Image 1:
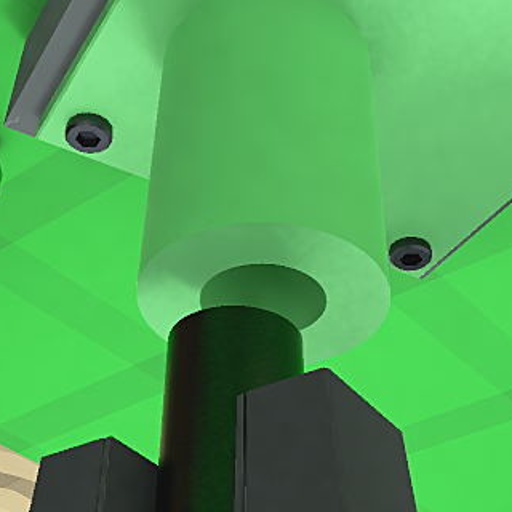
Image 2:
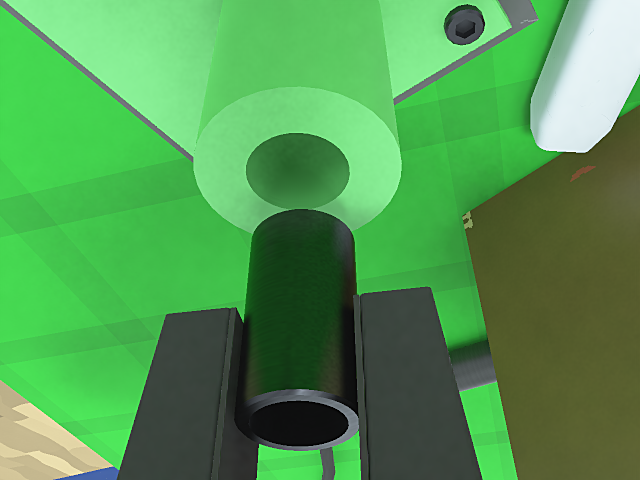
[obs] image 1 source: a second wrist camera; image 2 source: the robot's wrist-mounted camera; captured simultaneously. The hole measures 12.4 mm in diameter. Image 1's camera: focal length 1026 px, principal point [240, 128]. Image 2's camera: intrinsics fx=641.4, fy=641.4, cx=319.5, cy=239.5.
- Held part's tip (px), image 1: [235, 343]
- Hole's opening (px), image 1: [263, 301]
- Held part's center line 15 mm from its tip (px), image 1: [231, 506]
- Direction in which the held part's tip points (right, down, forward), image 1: [0.02, -0.72, 0.69]
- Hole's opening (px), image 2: [297, 173]
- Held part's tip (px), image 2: [303, 245]
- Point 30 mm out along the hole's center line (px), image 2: [292, 404]
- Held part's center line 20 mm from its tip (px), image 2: [299, 400]
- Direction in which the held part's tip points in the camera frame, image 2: [0.00, -0.74, 0.67]
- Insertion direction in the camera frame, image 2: [-0.01, -0.75, 0.66]
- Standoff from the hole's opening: 7.3 mm
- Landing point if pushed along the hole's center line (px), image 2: [303, 201]
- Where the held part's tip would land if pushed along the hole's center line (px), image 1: [237, 276]

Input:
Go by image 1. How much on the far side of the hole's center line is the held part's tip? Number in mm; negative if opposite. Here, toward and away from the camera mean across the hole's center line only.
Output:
-4.0

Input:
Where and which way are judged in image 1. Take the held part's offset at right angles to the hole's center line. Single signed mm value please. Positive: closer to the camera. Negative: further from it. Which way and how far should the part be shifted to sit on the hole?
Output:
-4.0

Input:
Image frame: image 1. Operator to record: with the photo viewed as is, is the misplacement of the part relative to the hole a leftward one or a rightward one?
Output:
Leftward
